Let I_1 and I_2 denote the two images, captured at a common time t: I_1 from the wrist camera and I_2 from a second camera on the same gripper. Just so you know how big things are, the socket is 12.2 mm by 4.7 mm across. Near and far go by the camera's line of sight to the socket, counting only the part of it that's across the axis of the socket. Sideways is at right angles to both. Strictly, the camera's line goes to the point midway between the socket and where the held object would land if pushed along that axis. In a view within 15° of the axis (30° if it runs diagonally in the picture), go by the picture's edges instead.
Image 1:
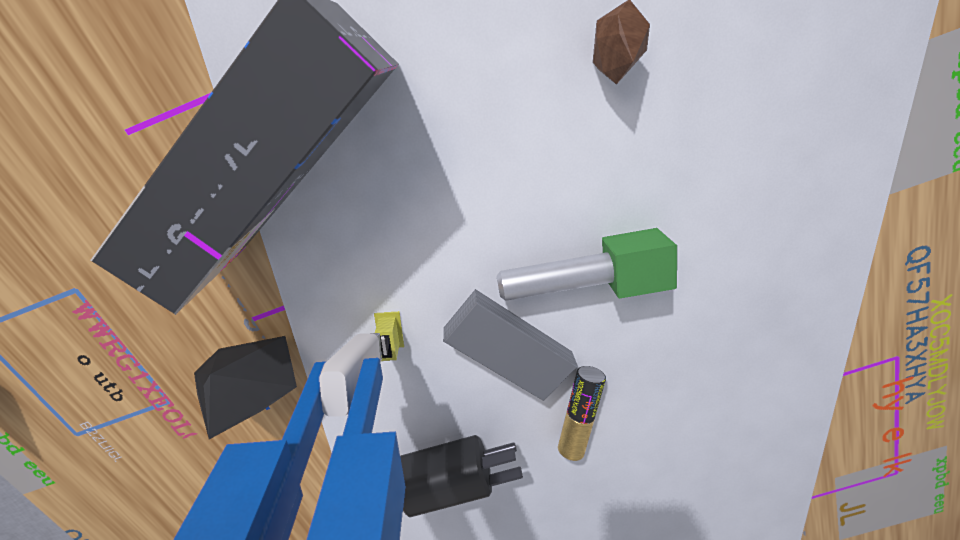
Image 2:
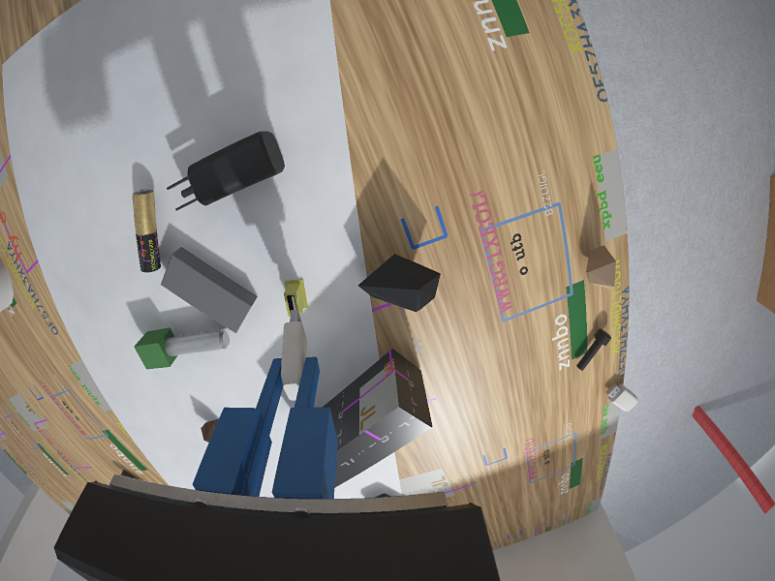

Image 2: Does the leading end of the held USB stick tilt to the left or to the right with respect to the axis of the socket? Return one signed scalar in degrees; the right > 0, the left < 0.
-12
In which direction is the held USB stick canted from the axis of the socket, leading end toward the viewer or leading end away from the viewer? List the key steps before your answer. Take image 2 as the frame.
Leading end at (296, 316)
50 mm back along its center line: (294, 392)
If it were straight, that would be at (277, 372)
The difference has a component of 16.5 px away from the viewer
At about 1.55 px/mm, that's 16.5 / 1.55 = 10.6 mm
Its tail end leans asin(10.6 / 50) = 12° that way, so its leading end points toward the viewer
Final answer: toward
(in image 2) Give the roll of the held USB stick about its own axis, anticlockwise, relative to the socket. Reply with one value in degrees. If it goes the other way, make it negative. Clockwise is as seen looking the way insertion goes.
0
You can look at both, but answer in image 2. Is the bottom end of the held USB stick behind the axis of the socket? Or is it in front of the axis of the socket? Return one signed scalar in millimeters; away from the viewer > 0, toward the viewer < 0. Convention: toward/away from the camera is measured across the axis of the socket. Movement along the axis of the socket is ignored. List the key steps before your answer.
Image 2: leading end at (296, 316), socket at (292, 304)
Image 1: leading end at (375, 346), socket at (385, 346)
Let g be the gap along the axis, d the offset away from image 2's camera, and s the offset to the right in image 2
s ≈ 4.7 mm
In image 2 it looks 5.4 mm out along the axis: 0.51 g + 0.86 d - 0.02 s = 5.4
In image 1 it looks 0.7 mm out along the axis: 0.57 g - 0.81 d - 0.14 s = 0.7
Solving: g = 6.2 mm, d = 2.7 mm
Final answer: 2.7
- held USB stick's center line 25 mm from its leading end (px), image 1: (357, 366)
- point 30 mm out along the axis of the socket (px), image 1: (375, 390)
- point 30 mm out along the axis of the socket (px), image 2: (281, 332)
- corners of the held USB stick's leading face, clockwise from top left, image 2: (290, 309), (298, 308), (302, 323), (294, 324)
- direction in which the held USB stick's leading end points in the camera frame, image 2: [-0.15, -0.67, 0.73]
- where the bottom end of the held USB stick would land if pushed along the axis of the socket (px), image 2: (298, 311)
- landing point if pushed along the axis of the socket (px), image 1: (377, 338)
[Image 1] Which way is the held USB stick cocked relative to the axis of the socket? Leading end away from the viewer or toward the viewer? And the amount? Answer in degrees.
14 deg away
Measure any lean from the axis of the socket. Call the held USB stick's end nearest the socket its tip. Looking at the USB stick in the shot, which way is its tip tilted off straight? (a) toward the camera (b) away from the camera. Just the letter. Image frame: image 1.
b
